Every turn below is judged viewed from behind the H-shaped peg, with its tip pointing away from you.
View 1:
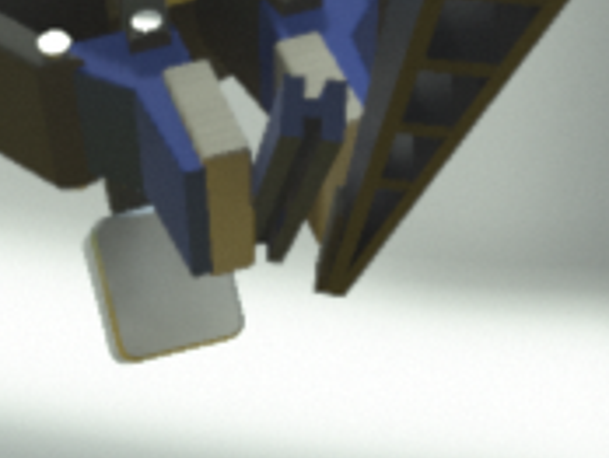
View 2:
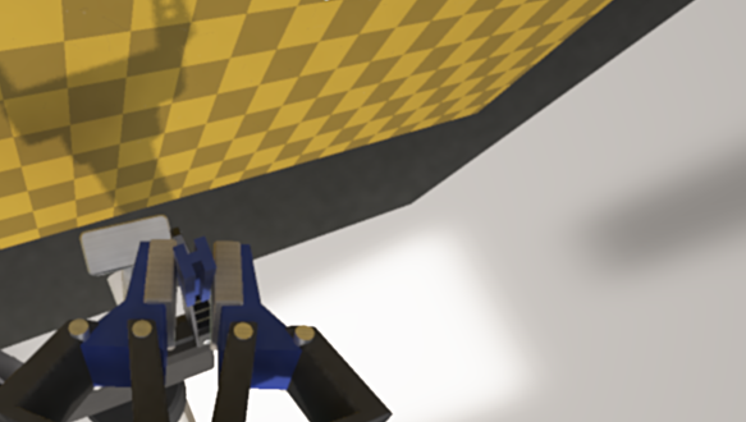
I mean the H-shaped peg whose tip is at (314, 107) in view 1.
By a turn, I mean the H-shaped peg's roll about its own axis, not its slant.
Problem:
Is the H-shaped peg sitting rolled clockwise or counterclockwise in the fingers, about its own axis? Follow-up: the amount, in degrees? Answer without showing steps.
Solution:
Counterclockwise, 22 degrees

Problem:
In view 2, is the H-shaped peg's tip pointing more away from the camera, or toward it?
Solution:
Away
